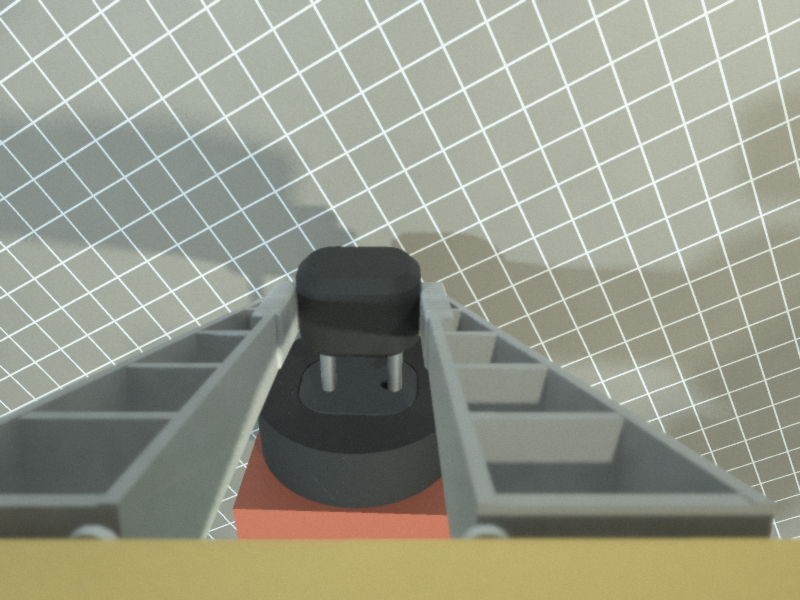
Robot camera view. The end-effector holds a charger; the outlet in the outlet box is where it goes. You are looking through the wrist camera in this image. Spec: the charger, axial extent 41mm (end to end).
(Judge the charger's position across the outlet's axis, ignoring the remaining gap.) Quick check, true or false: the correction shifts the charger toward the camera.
False
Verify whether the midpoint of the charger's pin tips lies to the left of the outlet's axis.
No
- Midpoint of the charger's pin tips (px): (361, 388)
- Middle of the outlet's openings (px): (358, 383)
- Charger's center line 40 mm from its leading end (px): (358, 266)
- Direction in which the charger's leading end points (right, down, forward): [-0.01, 0.87, 0.50]
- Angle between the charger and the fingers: 75 degrees
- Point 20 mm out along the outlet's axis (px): (357, 331)
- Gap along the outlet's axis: 9.4 mm
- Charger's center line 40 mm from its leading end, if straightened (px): (358, 266)
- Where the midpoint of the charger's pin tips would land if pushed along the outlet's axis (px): (362, 413)
